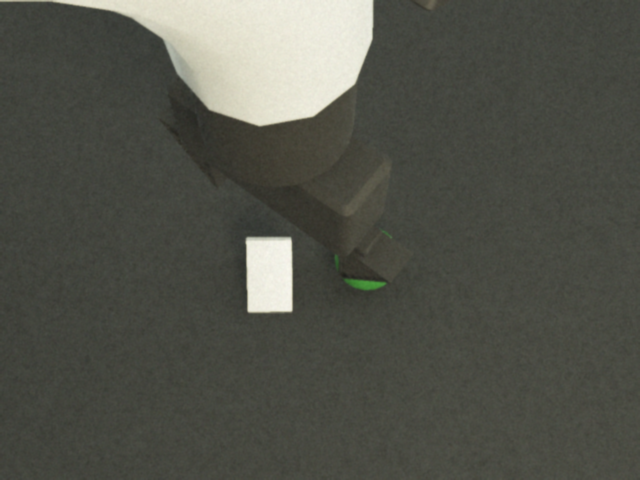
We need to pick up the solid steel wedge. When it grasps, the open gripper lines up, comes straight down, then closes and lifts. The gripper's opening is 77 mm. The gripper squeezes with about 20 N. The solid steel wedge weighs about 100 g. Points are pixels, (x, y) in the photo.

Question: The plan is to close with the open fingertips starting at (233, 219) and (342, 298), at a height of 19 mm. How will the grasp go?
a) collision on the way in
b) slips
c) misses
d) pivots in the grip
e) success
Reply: b
